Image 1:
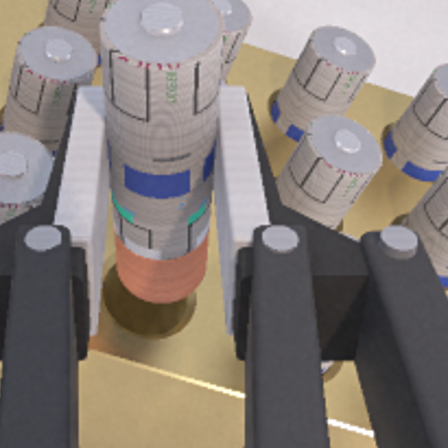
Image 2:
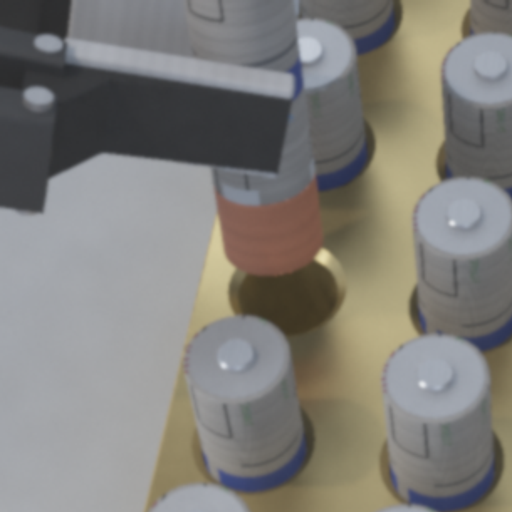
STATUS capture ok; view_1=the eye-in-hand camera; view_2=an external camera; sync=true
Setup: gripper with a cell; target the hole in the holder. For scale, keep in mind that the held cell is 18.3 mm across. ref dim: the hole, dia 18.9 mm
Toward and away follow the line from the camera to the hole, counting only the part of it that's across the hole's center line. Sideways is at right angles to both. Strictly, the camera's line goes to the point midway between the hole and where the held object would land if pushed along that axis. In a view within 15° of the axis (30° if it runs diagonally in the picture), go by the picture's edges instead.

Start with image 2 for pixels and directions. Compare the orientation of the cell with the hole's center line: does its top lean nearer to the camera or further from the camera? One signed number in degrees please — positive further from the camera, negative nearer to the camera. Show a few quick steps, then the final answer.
If it were straight, the cell would be seen about 38° from end-on
It's seen about 53° from end-on
Its top leans 53 - 38 = 15° further from the camera, so its leading end points nearer to the camera
=> 15
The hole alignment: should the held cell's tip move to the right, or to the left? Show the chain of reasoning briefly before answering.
Leading end at (273, 245), hole at (287, 289)
Gap along the axis ≈ 13.2 mm
Pushed straight in, it lands at (280, 288)
Its miss has a component of 6.3 px to the left
Scale that way ≈ 5.36 px/mm
Offset = 6.3 / 5.36 = 1.2 mm
=> right
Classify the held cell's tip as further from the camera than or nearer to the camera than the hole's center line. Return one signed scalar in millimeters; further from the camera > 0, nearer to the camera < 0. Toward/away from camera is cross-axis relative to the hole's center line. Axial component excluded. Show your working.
Image 2: leading end at (273, 245), hole at (287, 289)
Image 1: leading end at (161, 262), hole at (146, 290)
Let g be the gap along the axis, d the offset away from image 2's camera, and s the offset to the right in image 2
s ≈ -1.2 mm
In image 2 it looks 8.2 mm out along the axis: 0.6 g + 0.8 d = 8.2
In image 1 it looks 6.1 mm out along the axis: 0.54 g - 0.42 d + 0.72 s = 6.1
Solving: g = 13.2 mm, d = 0.4 mm
=> 0.4
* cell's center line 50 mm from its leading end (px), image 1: (161, 93)
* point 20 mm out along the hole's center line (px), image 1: (171, 238)
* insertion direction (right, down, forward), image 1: [-0.26, 0.71, 0.66]
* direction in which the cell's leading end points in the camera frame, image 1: [0.00, 0.72, 0.69]
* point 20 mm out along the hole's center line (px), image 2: (276, 223)
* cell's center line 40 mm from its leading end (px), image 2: (247, 60)
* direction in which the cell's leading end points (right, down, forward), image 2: [0.09, 0.72, 0.69]
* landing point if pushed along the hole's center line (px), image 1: (145, 295)
